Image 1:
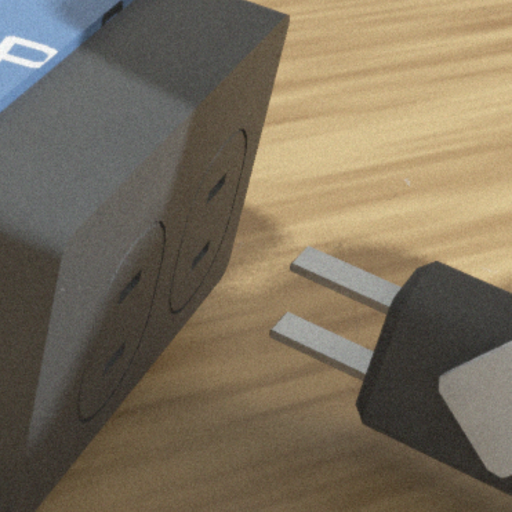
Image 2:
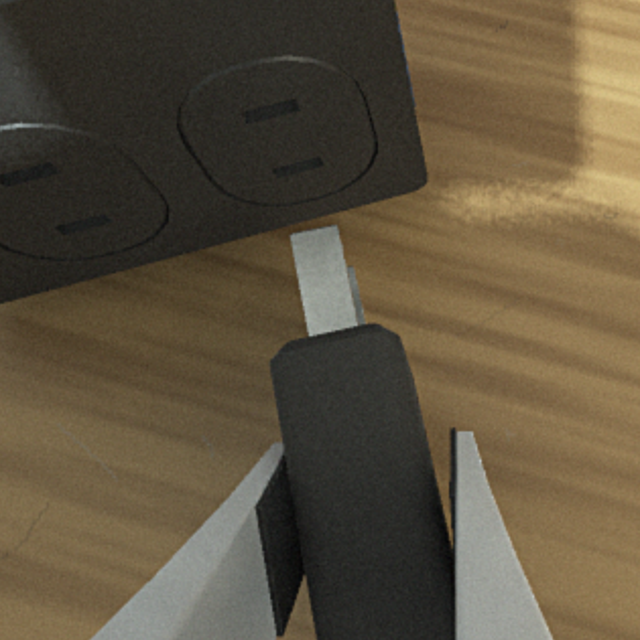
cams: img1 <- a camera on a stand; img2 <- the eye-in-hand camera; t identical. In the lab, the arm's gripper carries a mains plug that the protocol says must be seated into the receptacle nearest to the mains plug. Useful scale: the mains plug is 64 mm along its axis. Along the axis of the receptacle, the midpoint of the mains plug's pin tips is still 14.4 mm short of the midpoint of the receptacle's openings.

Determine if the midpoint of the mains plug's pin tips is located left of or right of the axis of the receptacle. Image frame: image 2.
right

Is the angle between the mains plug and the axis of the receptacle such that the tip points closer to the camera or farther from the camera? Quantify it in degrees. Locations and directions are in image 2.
closer, 1°

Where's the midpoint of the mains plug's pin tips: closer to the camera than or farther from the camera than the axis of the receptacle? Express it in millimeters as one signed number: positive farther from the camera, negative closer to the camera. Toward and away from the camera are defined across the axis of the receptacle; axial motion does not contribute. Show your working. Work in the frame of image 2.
Image 2: tip at (324, 251), receptacle at (285, 141)
Image 1: tip at (286, 290), receptacle at (208, 222)
Let g be the gap along the axis, d the offset away from image 2's camera, and s the offset to the right in image 2
s ≈ 1.4 mm
In image 2 it looks 15.4 mm out along the axis: 0.79 g + 0.62 d = 15.4
In image 1 it looks 5.3 mm across the axis (down is positive): 0.9 d - 0.44 s = 5.3
Solving: g = 14.3 mm, d = 6.6 mm
Answer: 6.6

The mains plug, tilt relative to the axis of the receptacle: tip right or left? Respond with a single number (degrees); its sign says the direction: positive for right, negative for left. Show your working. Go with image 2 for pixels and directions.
Tip at (324, 251)
50 mm back along its center line: (395, 605)
If it were straight, that would be at (414, 599)
The difference has a component of 19.4 px left
At about 8.22 px/mm, that's 19.4 / 8.22 = 2.4 mm
Its back end leans asin(2.4 / 50) = 3° that way, so its tip points right
Answer: 3
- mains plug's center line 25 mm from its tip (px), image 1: (439, 361)
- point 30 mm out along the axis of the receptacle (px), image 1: (393, 296)
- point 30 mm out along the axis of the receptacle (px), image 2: (334, 333)
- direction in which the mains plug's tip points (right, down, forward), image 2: [-0.24, -0.93, 0.26]
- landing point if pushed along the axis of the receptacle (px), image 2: (302, 168)
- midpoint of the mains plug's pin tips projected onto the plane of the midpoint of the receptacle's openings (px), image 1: (201, 256)
